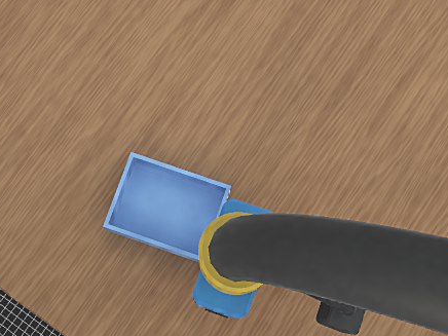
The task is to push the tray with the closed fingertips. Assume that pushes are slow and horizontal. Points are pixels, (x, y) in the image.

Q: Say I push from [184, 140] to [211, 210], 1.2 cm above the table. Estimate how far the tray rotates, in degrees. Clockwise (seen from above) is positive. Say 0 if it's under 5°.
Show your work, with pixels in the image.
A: In the image, it goes mostly down.
The center of mass is at [168, 209].
The push's line passes right of the center of mass.
Pushing down, right of the center of mass, turns it clockwise.
Answer: 32
